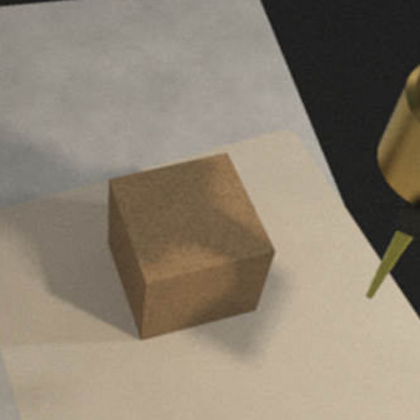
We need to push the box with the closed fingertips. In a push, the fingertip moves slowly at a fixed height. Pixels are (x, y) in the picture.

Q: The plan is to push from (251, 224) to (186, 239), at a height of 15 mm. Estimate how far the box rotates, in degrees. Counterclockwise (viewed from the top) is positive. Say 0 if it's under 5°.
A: 18

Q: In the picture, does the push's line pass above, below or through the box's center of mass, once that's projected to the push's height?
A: Above it

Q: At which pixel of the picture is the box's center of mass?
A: (184, 246)
